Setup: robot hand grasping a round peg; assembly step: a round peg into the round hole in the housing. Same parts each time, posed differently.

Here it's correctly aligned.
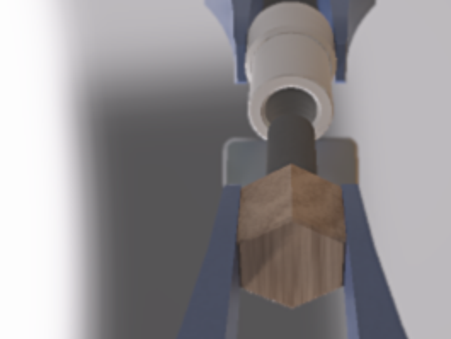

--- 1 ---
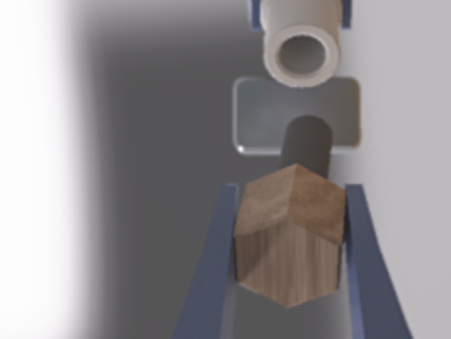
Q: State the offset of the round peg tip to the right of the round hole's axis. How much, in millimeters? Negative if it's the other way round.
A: 1.0
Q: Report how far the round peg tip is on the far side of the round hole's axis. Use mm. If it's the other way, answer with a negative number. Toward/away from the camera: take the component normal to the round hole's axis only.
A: -1.2
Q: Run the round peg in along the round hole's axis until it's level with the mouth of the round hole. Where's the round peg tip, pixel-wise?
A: (306, 52)

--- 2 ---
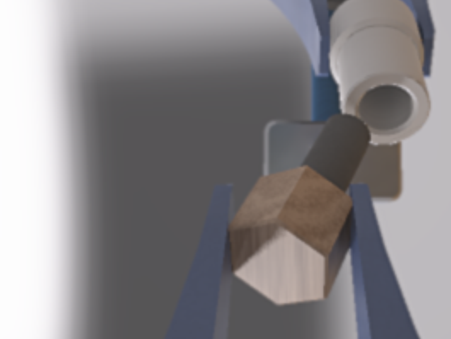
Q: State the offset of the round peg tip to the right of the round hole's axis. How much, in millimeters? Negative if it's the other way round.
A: -7.7
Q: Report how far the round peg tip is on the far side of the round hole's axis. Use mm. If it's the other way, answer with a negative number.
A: 0.6
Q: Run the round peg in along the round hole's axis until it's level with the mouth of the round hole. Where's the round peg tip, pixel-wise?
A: (347, 118)

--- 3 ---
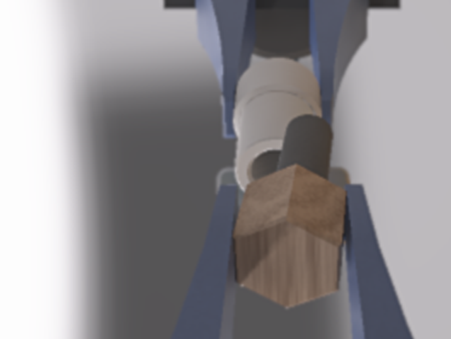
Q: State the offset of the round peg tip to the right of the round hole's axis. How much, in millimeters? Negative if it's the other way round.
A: 6.7
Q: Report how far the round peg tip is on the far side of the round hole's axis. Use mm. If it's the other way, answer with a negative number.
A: -12.8
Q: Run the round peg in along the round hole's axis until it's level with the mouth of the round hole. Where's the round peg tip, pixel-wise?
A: (309, 120)

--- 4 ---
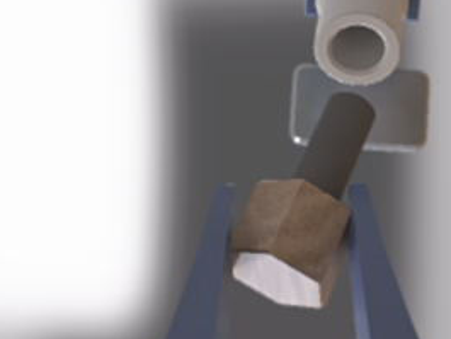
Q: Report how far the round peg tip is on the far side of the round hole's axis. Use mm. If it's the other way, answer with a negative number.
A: 2.4
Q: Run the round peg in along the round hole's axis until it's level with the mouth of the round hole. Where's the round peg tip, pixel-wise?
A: (357, 60)

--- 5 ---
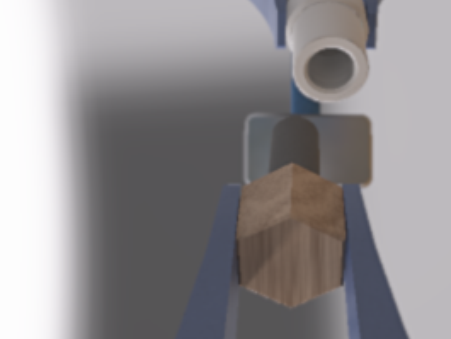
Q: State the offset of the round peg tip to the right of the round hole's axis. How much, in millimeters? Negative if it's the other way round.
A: -8.1
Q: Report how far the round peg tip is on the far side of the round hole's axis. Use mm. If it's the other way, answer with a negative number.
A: -1.3
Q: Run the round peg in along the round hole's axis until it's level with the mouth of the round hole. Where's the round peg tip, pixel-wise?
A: (294, 67)

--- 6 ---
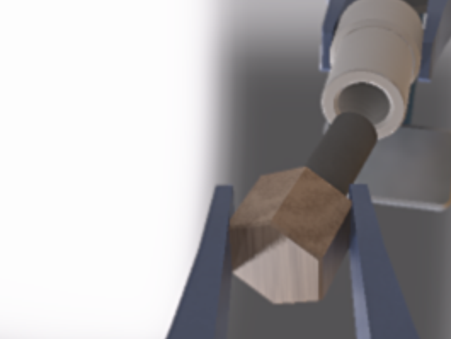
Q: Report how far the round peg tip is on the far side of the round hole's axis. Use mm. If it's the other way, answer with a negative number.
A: -1.8
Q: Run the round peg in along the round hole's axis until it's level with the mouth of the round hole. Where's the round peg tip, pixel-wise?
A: (363, 99)

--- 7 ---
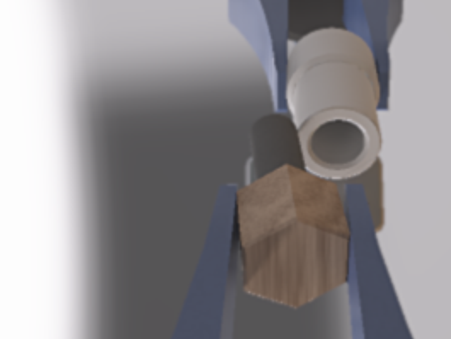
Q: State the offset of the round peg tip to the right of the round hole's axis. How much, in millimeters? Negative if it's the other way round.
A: -12.6
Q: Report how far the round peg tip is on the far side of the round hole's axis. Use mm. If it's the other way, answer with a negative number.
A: -4.0
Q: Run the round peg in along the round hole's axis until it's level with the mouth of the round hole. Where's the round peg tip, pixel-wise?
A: (273, 129)
